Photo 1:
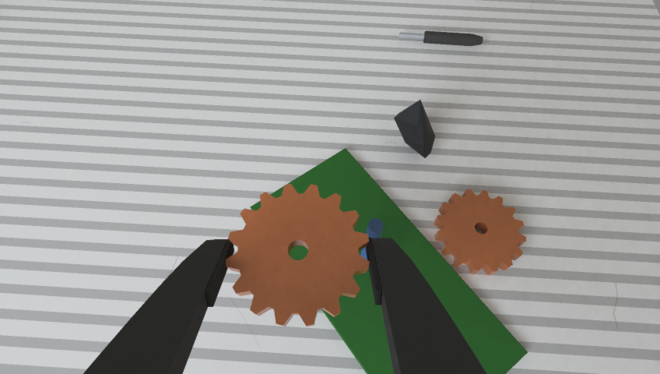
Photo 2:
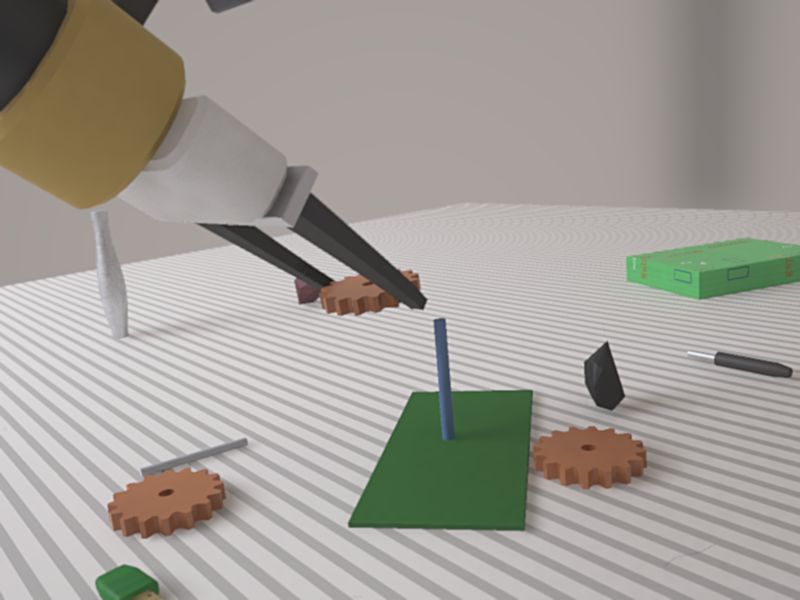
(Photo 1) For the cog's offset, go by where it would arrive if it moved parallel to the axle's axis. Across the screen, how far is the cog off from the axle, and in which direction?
26.3 mm to the left
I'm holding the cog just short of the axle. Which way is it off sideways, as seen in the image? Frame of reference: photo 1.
Left.
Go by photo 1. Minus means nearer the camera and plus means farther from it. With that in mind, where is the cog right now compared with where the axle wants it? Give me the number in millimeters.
-17.8 mm
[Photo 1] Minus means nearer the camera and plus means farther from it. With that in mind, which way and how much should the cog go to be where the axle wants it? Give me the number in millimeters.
+17.8 mm
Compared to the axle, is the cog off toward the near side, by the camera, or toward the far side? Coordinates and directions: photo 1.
Toward the near side, 17.8 mm.
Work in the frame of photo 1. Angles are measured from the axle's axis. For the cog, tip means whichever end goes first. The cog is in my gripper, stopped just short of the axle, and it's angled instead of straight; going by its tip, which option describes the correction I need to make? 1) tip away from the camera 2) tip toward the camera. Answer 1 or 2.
2
